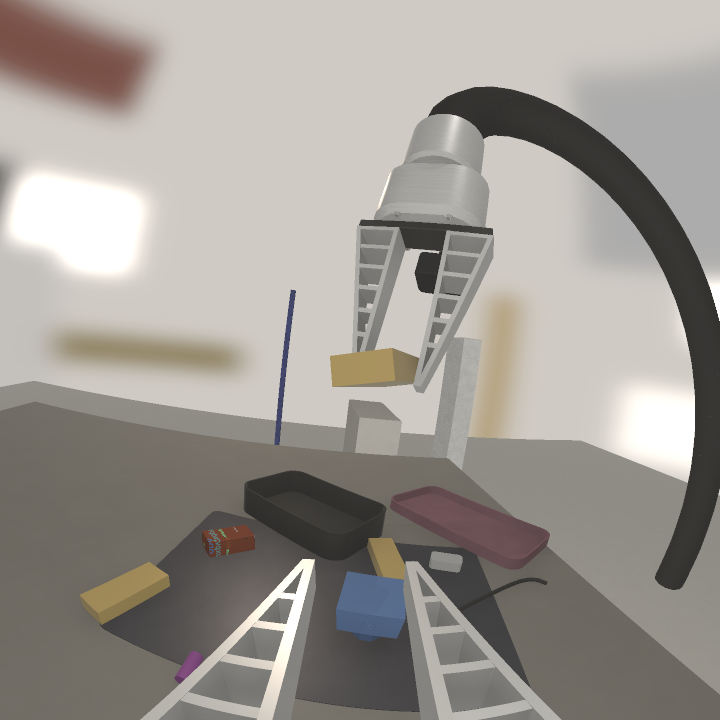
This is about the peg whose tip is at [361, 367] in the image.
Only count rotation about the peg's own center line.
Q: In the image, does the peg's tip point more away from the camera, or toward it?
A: Toward

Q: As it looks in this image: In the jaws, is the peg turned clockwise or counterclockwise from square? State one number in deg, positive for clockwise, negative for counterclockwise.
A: -16.1
